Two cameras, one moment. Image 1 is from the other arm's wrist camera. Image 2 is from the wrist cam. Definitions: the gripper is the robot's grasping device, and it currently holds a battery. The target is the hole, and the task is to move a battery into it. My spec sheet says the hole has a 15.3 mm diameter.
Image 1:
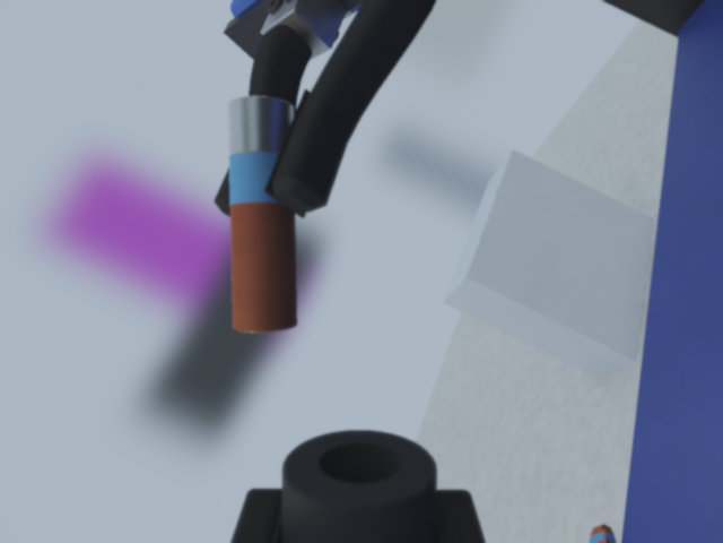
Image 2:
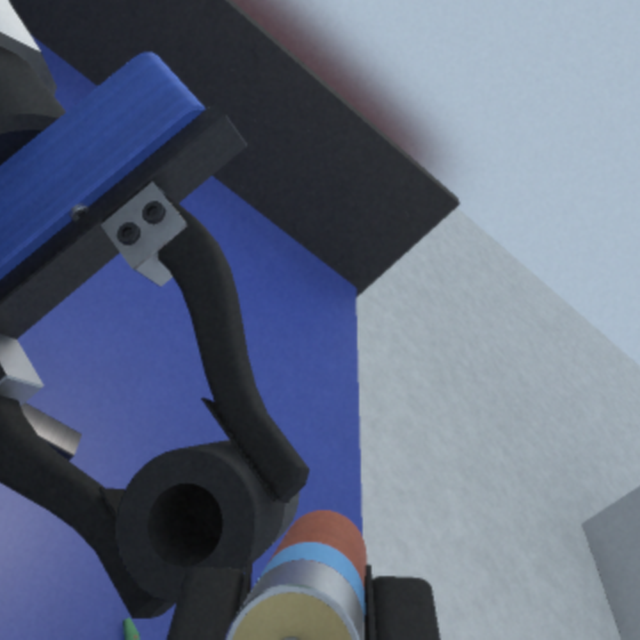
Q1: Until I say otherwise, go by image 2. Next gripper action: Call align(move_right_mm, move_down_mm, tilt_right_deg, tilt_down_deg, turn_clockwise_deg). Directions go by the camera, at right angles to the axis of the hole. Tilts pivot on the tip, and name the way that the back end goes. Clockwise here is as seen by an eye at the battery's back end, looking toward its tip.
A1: align(-30.0, -1.5, -3, -1, 0)
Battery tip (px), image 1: [265, 327]
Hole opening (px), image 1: [359, 461]
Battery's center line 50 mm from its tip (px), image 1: [260, 105]
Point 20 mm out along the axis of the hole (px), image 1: [361, 356]
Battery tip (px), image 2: [323, 556]
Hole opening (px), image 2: [185, 524]
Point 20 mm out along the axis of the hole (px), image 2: [150, 542]
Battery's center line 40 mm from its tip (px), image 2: [301, 631]
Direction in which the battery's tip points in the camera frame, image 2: [0.05, 0.25, 0.97]
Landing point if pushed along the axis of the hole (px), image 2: [336, 535]
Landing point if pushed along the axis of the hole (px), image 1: [265, 416]

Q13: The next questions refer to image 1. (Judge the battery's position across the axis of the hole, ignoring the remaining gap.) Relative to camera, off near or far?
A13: Far

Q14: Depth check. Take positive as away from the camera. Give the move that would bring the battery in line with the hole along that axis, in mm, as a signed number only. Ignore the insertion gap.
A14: -23
